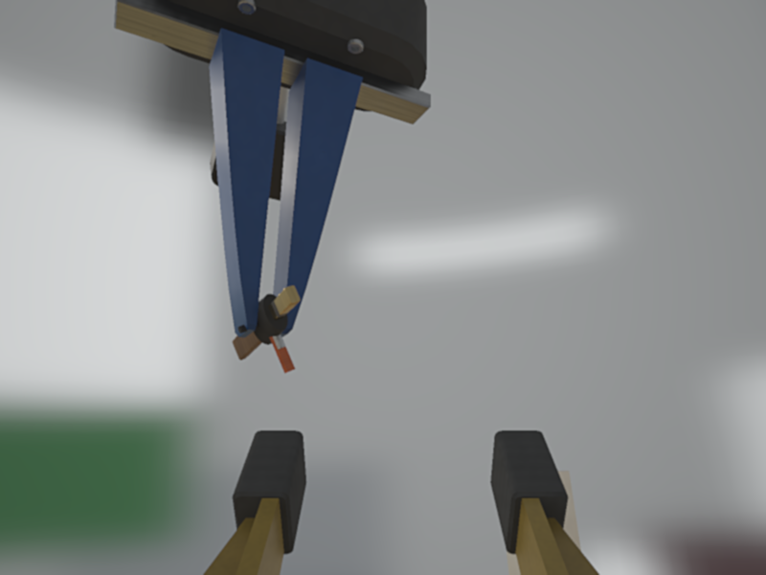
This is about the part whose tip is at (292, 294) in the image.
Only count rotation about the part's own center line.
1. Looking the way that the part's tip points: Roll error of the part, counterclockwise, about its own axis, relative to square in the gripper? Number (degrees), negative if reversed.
-27

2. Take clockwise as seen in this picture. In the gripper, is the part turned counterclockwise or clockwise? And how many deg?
27° counterclockwise

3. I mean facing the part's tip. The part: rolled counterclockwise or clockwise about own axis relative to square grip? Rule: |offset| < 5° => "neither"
counterclockwise
